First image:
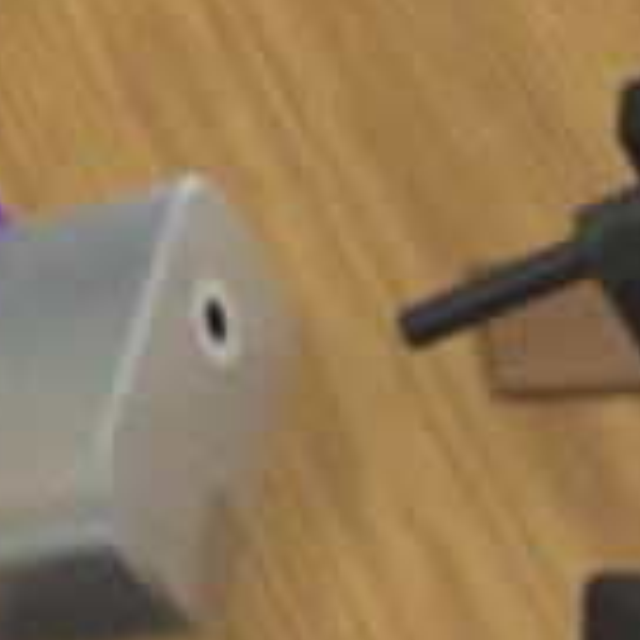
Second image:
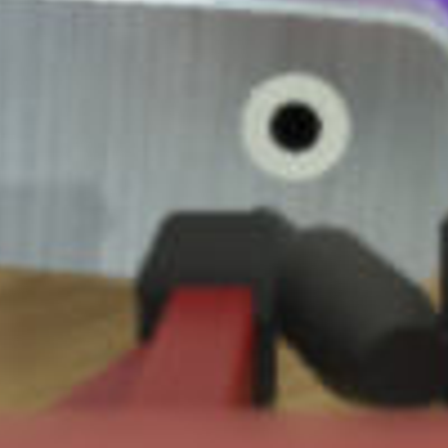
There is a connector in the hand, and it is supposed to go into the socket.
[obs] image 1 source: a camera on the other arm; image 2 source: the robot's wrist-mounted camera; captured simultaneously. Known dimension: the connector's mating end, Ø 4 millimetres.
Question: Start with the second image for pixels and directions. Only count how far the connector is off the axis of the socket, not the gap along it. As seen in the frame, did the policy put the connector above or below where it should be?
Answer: Below

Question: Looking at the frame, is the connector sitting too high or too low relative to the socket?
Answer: Too low

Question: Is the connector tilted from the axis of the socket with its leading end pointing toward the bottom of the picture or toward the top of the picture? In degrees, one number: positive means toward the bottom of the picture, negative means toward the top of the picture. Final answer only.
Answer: 1

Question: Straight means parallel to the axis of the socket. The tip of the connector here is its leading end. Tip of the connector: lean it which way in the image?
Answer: Right
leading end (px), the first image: x=402, y=333
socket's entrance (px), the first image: x=215, y=321
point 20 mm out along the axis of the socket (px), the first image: x=411, y=276
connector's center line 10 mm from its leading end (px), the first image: x=504, y=289
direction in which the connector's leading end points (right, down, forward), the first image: [-0.85, 0.36, 0.38]
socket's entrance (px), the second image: x=295, y=127
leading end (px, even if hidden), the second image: x=261, y=232
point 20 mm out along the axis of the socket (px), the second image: x=286, y=173
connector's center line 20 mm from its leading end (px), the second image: x=326, y=294
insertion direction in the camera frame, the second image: [0.00, -0.16, 0.99]
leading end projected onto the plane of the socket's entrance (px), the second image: x=270, y=187
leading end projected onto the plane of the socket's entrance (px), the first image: x=236, y=369
